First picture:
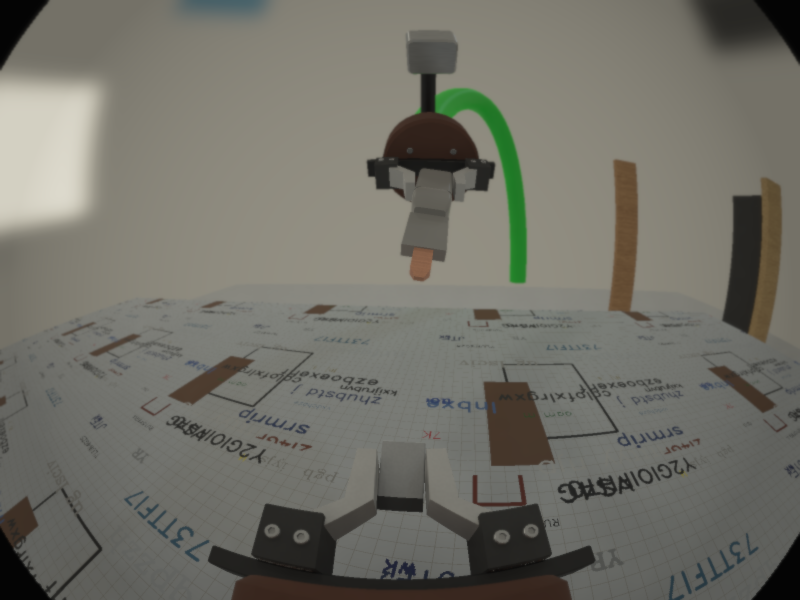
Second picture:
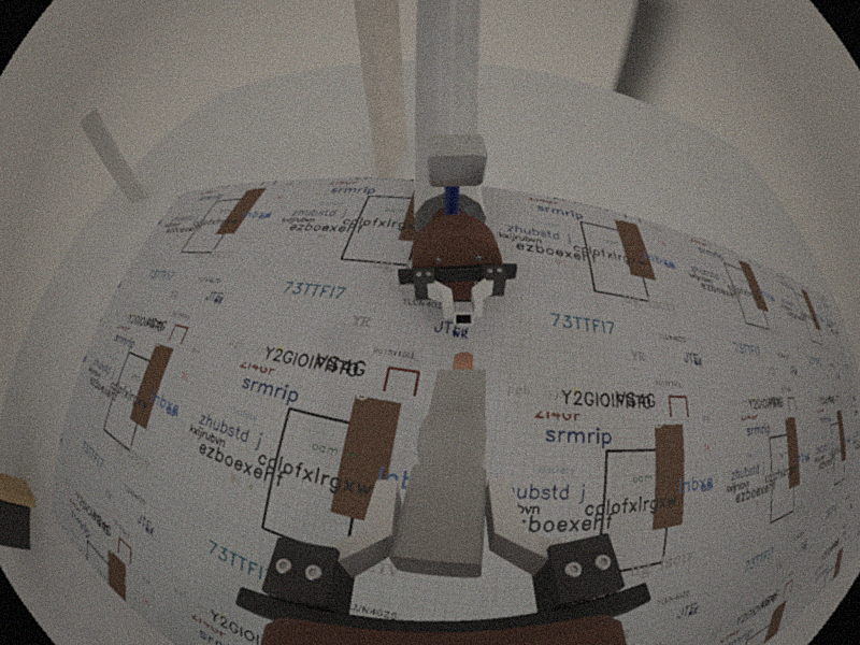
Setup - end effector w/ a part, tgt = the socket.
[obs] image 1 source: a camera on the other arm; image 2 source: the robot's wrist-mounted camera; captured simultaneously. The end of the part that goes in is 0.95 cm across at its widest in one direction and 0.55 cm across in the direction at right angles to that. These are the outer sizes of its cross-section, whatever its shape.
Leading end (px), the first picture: (418, 278)
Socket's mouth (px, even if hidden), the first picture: (404, 444)
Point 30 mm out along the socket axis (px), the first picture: (408, 371)
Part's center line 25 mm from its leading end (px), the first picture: (424, 245)
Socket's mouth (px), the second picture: (463, 319)
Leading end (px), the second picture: (464, 354)
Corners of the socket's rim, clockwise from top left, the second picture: (456, 315), (470, 314), (470, 323), (456, 323)
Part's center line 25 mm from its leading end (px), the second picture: (461, 384)
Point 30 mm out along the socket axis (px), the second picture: (465, 339)
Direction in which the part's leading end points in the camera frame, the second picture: [0.15, -0.45, 0.88]
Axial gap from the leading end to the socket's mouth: 0.0687 m
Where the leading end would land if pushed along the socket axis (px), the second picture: (460, 302)
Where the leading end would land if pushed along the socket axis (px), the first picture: (411, 435)

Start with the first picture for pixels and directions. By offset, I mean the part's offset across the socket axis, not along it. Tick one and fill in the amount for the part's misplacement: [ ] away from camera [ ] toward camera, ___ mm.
Toward camera, 13.8 mm

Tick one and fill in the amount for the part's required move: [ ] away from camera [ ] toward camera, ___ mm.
Away from camera, 13.8 mm

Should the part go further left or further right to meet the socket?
left

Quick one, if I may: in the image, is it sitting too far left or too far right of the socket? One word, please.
right

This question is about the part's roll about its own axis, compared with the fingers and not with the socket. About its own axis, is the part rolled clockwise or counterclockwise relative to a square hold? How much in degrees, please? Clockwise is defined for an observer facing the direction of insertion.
4 degrees counterclockwise

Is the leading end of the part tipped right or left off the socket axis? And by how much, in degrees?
6 degrees left

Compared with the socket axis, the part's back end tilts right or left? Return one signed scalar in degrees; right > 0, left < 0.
6

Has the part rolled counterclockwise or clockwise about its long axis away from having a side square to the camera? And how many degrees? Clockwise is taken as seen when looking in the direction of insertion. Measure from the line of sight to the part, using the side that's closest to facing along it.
2 degrees clockwise

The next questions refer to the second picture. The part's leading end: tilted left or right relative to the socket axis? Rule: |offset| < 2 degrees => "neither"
Right

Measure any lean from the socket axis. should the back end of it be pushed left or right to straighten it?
right

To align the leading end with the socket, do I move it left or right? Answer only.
Right
